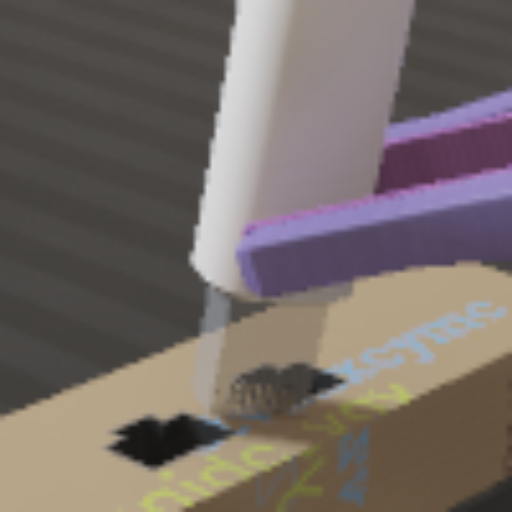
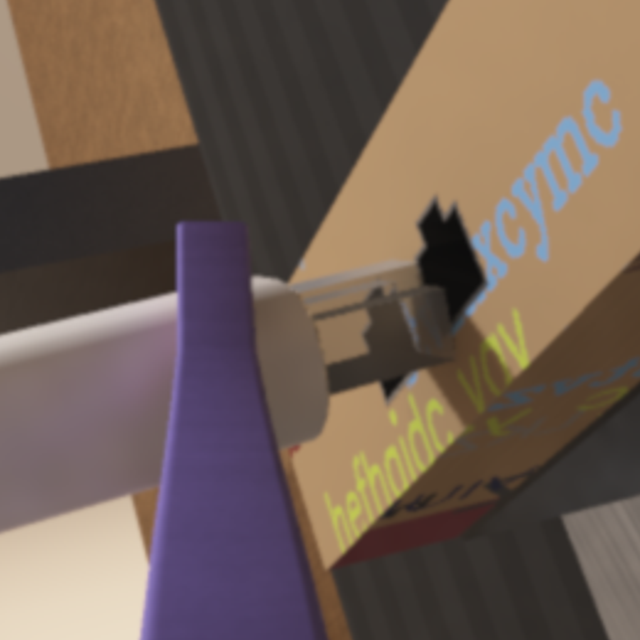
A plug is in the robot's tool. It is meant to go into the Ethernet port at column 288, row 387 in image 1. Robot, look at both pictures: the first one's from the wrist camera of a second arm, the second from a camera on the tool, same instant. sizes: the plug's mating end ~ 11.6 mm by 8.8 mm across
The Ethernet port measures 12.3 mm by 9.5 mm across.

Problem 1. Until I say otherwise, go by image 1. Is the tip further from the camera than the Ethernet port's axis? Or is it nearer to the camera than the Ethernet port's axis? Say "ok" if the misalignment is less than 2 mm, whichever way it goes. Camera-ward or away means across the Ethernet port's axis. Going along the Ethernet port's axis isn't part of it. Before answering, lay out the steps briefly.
Image 1: tip at [247, 404], Ethernet port at [288, 387]
Image 2: tip at [417, 317], Ethernet port at [449, 270]
Let g be the gap along the axis, d the offset away from image 1's camera, and s the offset to the right in image 1
s ≈ -4.6 mm
In image 1 it looks -2.0 mm out along the axis: 0.9 g + 0.43 d = -2.0
In image 2 it looks 3.7 mm across the axis (down is positive): -0.86 d + 0.5 s = 3.7
Solving: g = 1.1 mm, d = -7.0 mm
Final answer: nearer
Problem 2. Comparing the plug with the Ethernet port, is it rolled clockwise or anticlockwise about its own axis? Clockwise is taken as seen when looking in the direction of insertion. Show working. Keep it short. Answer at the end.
Across its tip, its midline runs from [199, 402] to [295, 405]
Matched to the Ethernet port, that would run from [212, 413] to [281, 394]
So it's rolled about 28° clockwise
Final answer: clockwise
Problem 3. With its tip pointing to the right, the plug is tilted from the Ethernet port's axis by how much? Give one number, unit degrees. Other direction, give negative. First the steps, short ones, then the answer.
Tip at [247, 404]
30 mm back along its center line: [297, 151]
If it were straight, that would be at [255, 150]
The difference has a component of 42.3 px to the right
At about 9.37 px/mm, that's 42.3 / 9.37 = 4.5 mm
Its tail end leans asin(4.5 / 30) = 9° that way, so its tip points to the left
Final answer: -9
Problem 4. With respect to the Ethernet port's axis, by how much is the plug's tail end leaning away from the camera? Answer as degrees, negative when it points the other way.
2
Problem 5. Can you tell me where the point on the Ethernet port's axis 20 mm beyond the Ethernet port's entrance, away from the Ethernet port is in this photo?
[294, 225]
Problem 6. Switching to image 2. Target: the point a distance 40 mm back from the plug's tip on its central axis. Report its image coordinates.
[26, 423]
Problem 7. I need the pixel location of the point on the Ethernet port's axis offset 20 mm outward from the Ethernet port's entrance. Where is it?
[245, 312]
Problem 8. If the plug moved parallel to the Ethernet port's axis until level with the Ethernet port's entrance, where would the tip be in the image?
[427, 315]
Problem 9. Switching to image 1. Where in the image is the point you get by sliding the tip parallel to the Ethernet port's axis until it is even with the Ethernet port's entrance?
[247, 412]
